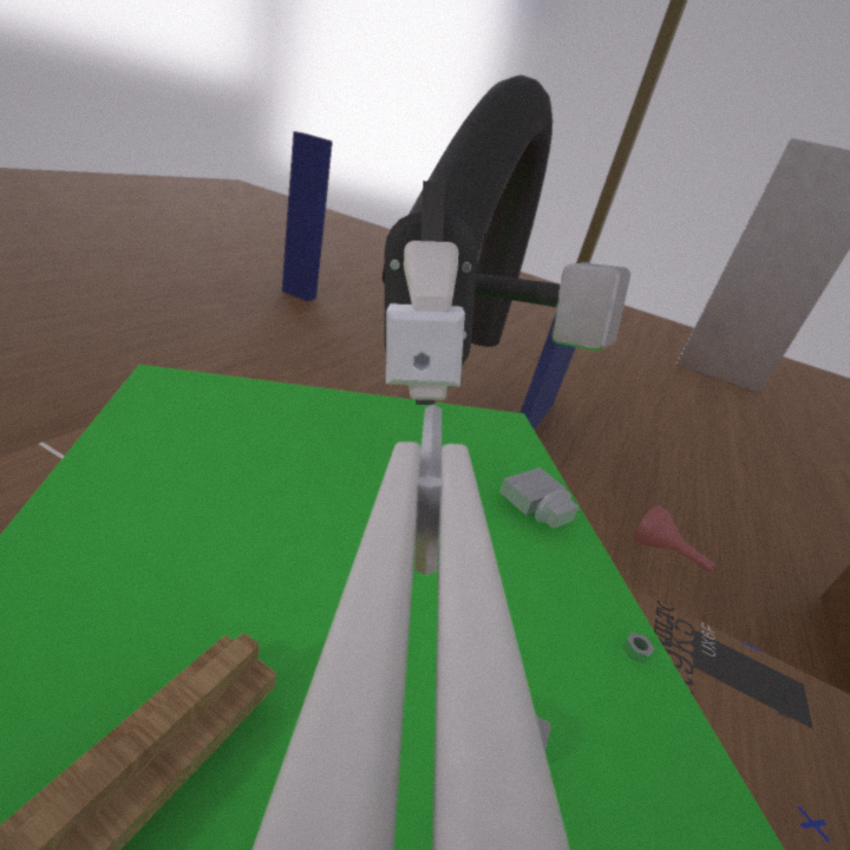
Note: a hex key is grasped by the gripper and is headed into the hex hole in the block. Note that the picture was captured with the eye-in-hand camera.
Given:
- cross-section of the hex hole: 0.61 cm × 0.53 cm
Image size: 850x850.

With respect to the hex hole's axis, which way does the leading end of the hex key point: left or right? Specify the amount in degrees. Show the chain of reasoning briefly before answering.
Leading end at (432, 412)
50 mm back along its center line: (429, 485)
If it were straight, that would be at (435, 489)
The difference has a component of 5.5 px left
At about 4.51 px/mm, that's 5.5 / 4.51 = 1.2 mm
Its back end leans asin(1.2 / 50) = 1° that way, so its leading end points right
So: Right, 1°
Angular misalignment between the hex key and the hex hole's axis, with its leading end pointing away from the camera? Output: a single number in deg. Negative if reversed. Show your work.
If it were straight, the hex key would be seen about 20° from end-on
It's seen about 19° from end-on
Its back end leans 20 - 19 = 1° towards the camera, so its leading end points away from the camera
So: 1
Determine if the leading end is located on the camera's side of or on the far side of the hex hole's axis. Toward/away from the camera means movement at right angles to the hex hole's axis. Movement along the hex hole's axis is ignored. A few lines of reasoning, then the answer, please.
Leading end at (432, 412), hex hole at (421, 362)
Gap along the axis ≈ 9.8 mm
Pushed straight in, it lands at (432, 402)
Its miss has a component of 40.5 px away from the camera
Scale that way ≈ 2.95 px/mm
Offset = 40.5 / 2.95 = 13.7 mm
So: Far side
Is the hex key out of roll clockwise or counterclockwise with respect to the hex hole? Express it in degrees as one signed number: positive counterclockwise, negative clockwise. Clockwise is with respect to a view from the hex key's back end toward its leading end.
0
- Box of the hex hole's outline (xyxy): [413, 353, 430, 370]
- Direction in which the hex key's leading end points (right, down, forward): [0.03, -0.36, 0.93]
